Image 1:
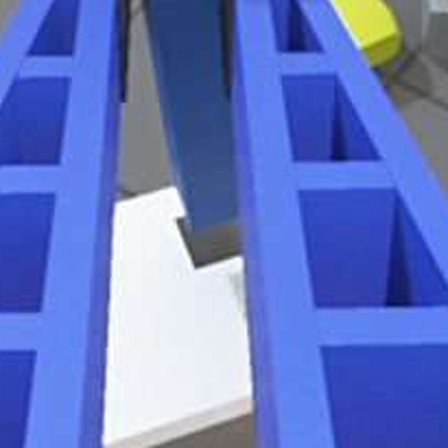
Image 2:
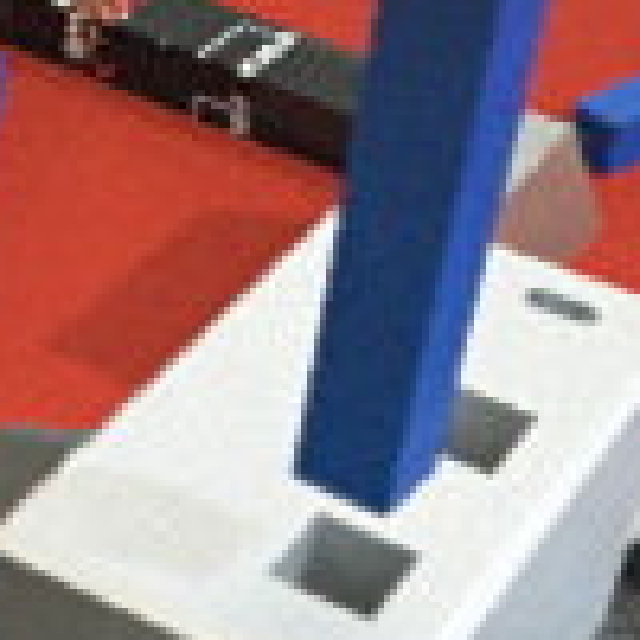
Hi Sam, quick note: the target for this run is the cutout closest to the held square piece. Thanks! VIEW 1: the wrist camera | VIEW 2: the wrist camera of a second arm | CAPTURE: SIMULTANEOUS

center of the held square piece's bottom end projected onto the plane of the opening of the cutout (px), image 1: (210, 235)
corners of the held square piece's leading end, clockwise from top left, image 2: (298, 481), (344, 442), (426, 478), (381, 519)
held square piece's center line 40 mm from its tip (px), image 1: (185, 28)
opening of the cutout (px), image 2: (344, 564)
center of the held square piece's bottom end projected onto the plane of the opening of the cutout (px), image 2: (348, 561)
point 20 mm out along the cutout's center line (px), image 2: (379, 368)
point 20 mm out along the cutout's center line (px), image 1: (214, 154)
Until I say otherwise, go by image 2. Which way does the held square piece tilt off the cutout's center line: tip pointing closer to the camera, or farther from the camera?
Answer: closer
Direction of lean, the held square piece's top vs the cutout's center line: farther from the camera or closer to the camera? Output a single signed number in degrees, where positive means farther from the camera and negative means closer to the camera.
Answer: 5
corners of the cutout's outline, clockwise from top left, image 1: (172, 218), (232, 200), (256, 251), (194, 270)
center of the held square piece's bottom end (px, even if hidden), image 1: (210, 202)
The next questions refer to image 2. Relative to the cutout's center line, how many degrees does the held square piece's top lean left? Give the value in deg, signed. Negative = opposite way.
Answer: -1
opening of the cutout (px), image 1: (214, 234)
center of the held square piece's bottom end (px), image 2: (362, 479)
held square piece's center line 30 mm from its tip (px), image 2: (437, 128)
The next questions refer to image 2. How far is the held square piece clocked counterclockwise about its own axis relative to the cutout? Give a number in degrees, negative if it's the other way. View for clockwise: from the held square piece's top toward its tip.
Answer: -3
